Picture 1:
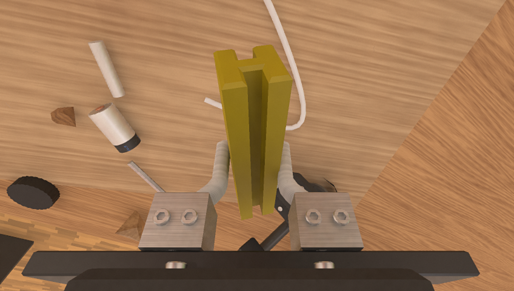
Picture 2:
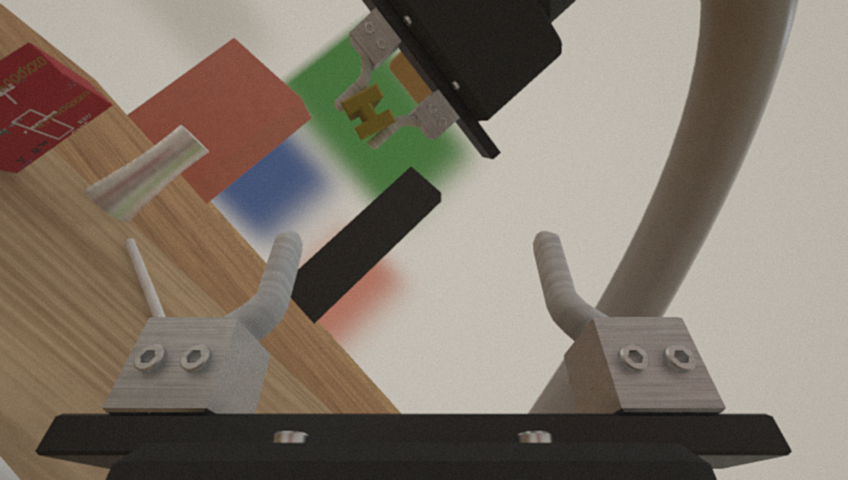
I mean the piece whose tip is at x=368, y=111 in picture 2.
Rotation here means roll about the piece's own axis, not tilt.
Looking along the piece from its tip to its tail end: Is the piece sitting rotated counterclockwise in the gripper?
no
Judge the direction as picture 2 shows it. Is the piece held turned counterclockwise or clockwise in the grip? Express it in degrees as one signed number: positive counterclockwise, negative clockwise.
-13.5
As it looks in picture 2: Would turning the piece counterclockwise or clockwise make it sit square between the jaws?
counterclockwise
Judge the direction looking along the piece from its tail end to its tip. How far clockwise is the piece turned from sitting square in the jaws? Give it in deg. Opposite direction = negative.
-13.5
